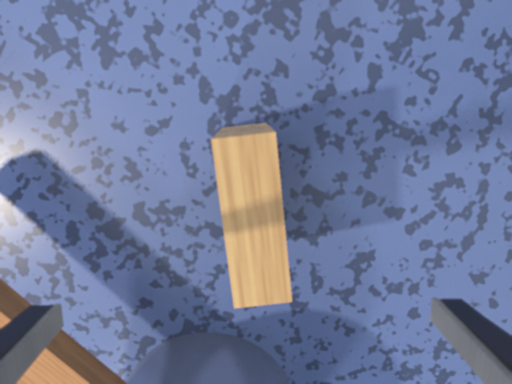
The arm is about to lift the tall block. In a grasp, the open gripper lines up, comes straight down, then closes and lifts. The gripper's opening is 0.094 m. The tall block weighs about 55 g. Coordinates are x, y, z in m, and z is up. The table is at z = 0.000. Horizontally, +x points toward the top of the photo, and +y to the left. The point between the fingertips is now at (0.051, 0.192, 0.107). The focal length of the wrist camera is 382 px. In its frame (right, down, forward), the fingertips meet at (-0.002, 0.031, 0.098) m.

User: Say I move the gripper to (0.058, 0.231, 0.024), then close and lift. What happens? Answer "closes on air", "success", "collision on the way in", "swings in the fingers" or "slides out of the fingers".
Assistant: collision on the way in

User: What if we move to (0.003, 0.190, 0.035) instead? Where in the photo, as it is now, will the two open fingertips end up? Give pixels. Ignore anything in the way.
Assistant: (152, 325) and (352, 322)

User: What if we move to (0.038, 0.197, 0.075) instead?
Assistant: (98, 301) and (371, 297)
